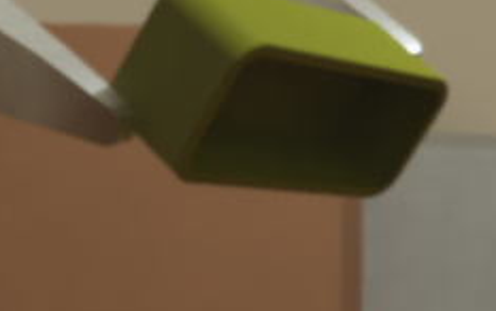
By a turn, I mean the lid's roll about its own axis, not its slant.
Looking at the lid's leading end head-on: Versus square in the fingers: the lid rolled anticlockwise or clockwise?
Clockwise
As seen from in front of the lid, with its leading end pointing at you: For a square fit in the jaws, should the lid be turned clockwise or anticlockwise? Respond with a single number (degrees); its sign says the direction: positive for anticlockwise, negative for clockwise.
19
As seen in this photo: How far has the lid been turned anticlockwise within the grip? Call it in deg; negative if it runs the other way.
-19
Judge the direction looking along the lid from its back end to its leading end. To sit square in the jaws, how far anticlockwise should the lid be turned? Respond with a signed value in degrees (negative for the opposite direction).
-19
